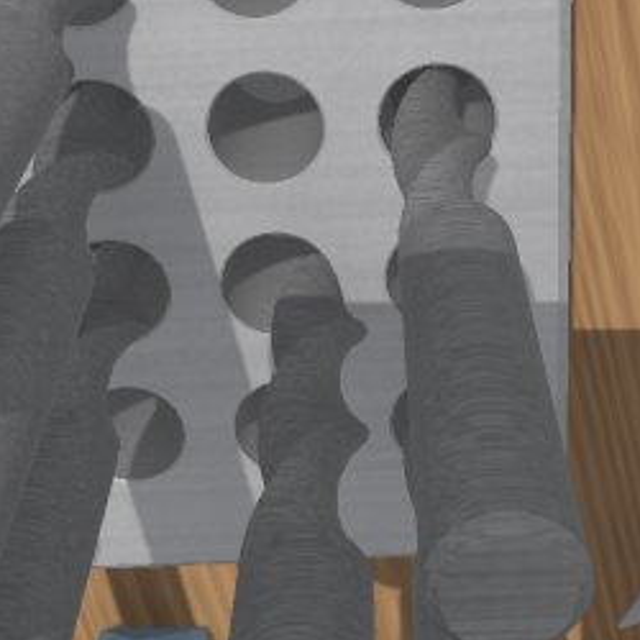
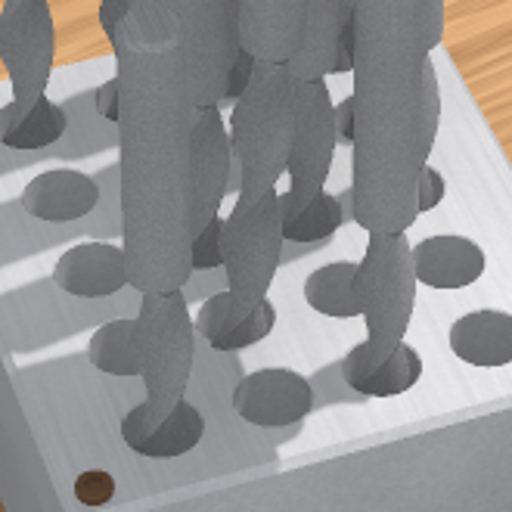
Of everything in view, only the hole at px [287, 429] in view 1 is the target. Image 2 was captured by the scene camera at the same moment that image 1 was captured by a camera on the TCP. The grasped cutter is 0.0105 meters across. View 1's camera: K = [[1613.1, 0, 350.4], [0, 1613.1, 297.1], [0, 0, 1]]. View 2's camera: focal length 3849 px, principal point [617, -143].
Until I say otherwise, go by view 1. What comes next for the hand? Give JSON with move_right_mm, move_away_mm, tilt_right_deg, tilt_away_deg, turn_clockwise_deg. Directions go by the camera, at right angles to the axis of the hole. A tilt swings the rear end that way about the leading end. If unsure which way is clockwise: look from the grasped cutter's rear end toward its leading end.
{"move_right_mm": -3.1, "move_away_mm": 18.2, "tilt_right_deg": 0, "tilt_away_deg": 5, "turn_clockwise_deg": 0}
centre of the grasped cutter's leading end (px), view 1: [321, 295]
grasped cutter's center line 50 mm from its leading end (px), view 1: [310, 493]
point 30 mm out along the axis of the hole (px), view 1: [277, 574]
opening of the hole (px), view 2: [127, 345]
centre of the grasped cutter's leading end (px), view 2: [238, 336]
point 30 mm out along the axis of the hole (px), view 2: [122, 217]
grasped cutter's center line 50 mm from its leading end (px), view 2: [263, 113]
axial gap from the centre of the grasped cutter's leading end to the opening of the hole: 1 mm
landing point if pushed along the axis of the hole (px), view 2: [238, 339]
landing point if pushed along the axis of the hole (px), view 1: [321, 293]
